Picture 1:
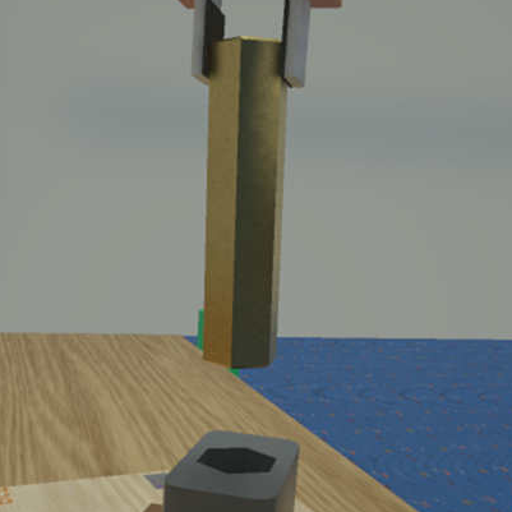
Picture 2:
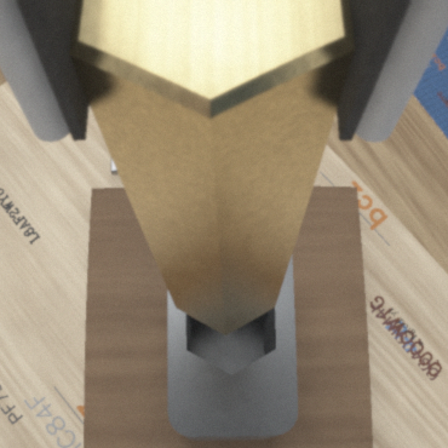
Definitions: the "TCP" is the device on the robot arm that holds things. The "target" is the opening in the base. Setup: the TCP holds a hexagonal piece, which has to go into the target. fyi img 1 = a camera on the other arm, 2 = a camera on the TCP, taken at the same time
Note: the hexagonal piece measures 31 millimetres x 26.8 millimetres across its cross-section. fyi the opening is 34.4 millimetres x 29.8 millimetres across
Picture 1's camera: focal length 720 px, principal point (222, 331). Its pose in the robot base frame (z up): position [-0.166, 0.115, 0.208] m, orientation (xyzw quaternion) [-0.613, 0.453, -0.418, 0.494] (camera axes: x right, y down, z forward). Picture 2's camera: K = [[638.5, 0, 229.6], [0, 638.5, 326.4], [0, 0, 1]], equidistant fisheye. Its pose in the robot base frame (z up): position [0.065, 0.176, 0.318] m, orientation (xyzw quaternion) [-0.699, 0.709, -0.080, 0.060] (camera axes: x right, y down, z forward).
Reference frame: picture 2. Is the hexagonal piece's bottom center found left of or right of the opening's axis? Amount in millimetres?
Left, 2.6 mm

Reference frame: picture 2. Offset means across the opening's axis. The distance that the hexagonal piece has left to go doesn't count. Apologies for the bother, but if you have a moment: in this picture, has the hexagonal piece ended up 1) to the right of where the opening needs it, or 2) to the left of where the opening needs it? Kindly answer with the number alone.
2

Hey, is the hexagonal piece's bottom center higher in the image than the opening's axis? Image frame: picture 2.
Yes

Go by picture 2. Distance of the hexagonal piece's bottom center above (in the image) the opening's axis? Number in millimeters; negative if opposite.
3.9

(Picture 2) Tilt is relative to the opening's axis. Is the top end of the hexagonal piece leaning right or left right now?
Left

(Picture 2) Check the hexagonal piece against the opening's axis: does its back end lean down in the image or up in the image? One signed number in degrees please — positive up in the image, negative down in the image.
-2

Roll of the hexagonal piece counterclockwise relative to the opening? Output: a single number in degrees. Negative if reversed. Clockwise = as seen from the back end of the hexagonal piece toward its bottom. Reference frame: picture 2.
-1

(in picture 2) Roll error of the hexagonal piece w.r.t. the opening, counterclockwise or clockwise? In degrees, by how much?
Clockwise, 1°
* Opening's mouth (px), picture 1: (237, 459)
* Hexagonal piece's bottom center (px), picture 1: (239, 361)
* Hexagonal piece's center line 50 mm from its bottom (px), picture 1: (243, 236)
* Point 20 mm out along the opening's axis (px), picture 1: (240, 412)
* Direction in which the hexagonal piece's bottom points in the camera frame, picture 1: [-0.03, 0.98, 0.18]
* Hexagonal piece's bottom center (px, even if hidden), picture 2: (225, 280)
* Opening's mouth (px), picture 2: (230, 323)
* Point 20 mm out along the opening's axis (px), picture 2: (232, 310)
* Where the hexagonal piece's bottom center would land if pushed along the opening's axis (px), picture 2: (223, 312)
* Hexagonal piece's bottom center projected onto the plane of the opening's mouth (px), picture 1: (233, 456)
